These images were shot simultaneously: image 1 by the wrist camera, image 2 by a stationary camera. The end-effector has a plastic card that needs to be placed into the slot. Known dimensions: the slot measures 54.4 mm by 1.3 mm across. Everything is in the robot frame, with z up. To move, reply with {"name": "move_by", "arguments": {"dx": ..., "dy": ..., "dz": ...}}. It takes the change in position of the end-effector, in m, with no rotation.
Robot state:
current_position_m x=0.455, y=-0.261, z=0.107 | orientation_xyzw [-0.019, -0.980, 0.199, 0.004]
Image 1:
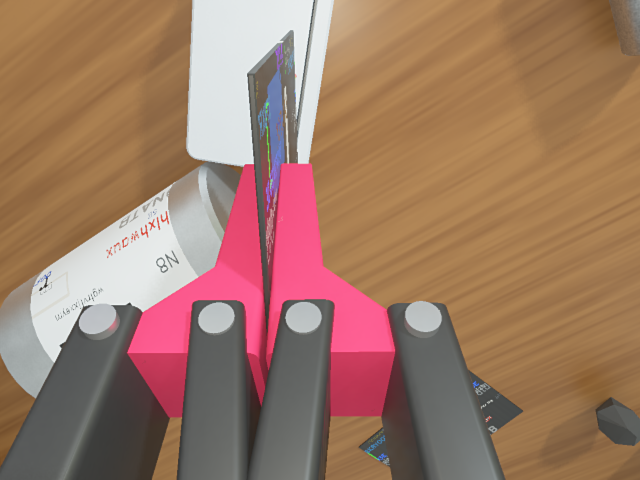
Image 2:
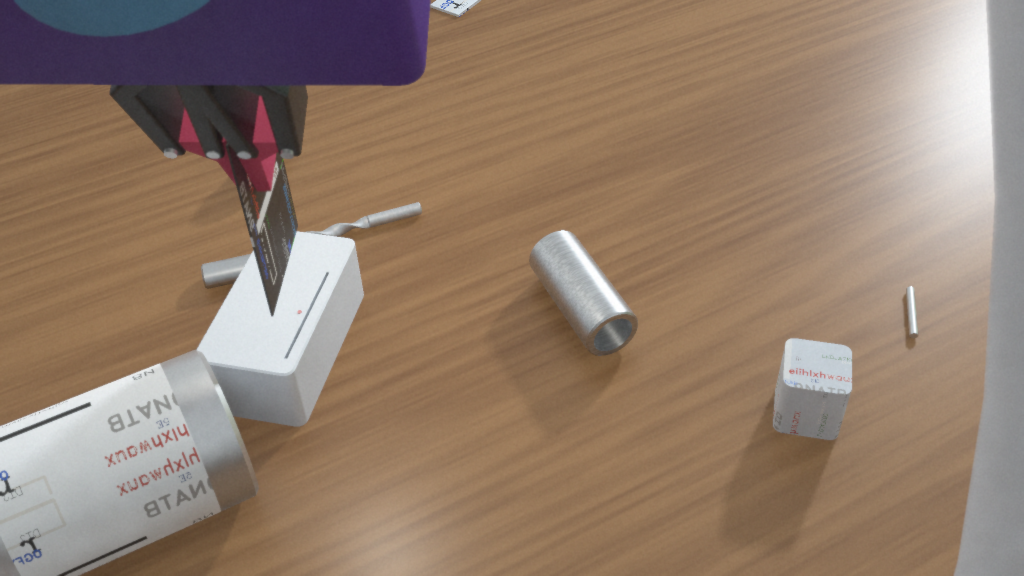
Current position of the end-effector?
x=0.455, y=-0.261, z=0.107
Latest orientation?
[-0.019, -0.980, 0.199, 0.004]
